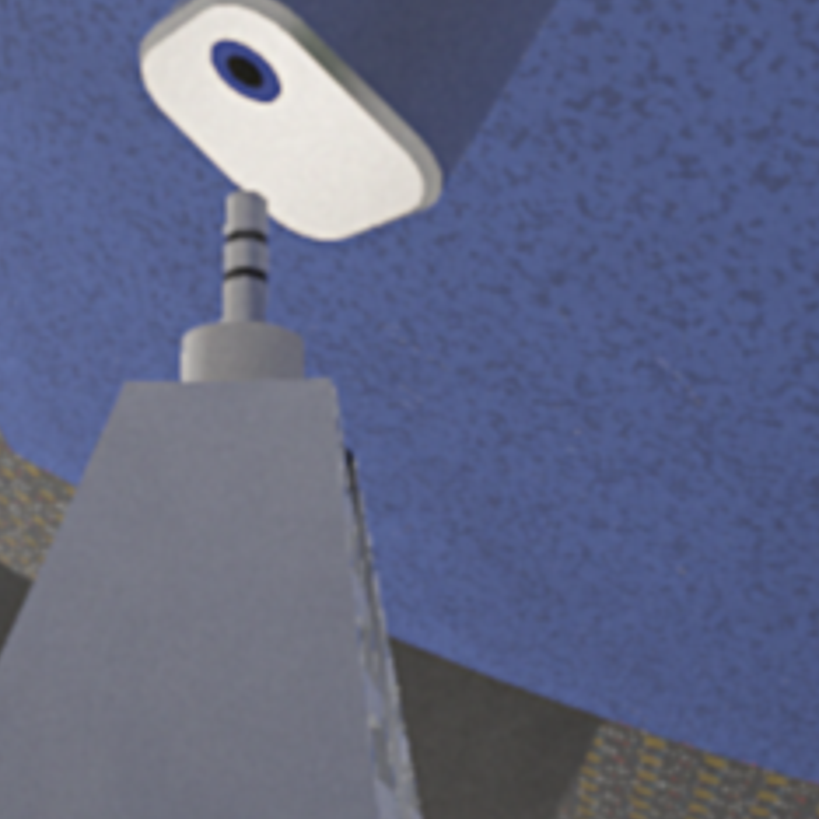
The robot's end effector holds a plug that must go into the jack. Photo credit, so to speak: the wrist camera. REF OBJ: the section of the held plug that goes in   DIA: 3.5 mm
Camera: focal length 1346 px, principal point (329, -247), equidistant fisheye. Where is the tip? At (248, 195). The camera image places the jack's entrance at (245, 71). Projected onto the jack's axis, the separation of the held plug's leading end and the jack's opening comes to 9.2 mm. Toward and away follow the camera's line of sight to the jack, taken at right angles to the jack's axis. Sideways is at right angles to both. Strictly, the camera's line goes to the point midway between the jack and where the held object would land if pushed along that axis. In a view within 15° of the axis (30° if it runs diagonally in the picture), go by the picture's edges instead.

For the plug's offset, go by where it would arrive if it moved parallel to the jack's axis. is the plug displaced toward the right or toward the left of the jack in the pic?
toward the right
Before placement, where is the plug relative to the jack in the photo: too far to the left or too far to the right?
It's too far to the right.
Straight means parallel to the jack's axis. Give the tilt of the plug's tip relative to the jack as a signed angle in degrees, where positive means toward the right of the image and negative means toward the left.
-30.2°
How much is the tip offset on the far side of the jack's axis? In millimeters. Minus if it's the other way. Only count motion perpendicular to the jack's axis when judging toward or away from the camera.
1.0
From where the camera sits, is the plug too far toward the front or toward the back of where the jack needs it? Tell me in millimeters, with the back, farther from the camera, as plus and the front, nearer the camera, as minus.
+1.0 mm
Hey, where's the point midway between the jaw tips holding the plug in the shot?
(250, 429)
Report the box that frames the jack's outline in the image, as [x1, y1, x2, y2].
[225, 54, 264, 88]
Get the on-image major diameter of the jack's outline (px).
46 px
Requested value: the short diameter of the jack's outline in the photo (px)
25 px
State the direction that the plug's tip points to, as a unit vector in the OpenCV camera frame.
[-0.01, -0.67, 0.74]
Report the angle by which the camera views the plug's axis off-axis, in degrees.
61.1 degrees
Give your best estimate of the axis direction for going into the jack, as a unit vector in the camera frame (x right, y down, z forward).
[0.49, -0.49, 0.72]
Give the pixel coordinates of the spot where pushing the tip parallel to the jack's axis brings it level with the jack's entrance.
(302, 124)
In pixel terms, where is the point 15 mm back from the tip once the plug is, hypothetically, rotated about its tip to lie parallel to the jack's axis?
(149, 322)
